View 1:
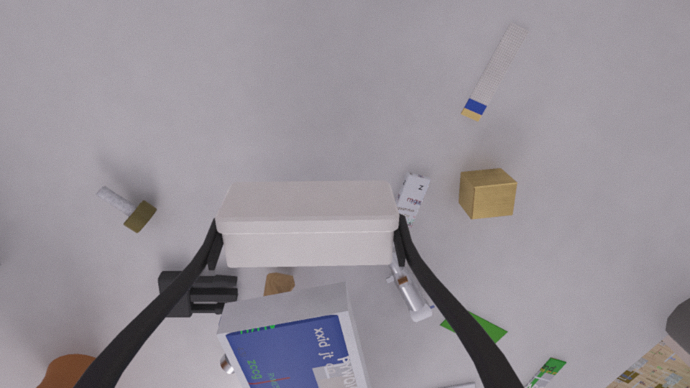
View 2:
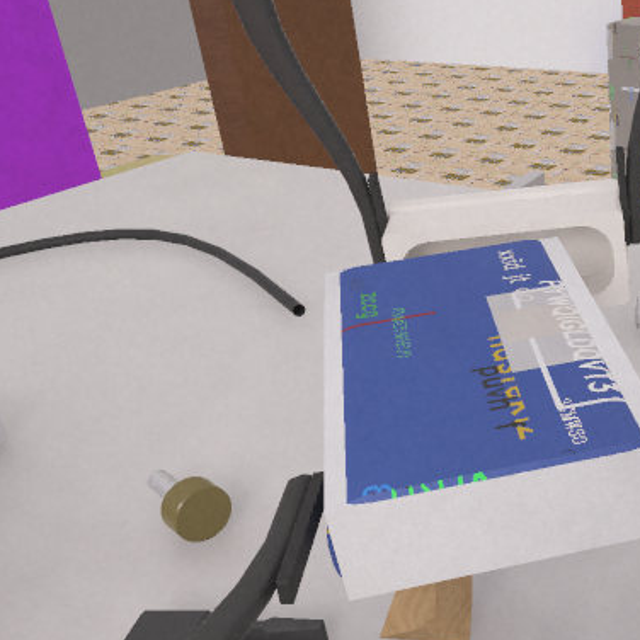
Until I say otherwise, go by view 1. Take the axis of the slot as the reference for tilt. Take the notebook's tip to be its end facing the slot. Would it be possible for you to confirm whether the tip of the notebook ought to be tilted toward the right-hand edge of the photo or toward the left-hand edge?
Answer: It ought to be tilted toward the right-hand edge.

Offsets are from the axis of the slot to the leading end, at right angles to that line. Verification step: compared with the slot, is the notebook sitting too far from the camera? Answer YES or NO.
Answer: NO

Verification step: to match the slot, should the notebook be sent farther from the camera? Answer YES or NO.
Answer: YES

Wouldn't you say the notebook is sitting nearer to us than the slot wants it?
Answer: Yes

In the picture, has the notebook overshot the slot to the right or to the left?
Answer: It has overshot to the left.

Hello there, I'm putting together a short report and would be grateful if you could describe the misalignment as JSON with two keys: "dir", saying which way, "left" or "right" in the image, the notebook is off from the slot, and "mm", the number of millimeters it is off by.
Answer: {"dir": "left", "mm": 14.6}
